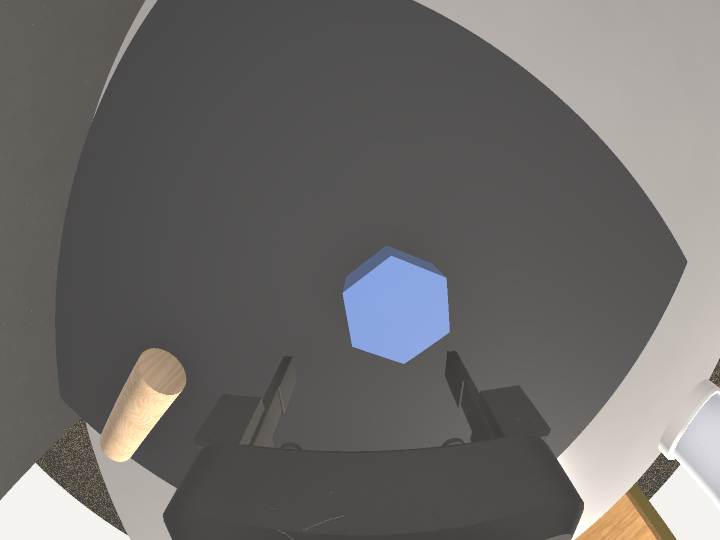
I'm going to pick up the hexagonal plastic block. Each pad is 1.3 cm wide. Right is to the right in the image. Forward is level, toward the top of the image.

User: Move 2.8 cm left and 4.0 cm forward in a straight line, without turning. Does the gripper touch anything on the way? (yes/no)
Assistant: yes
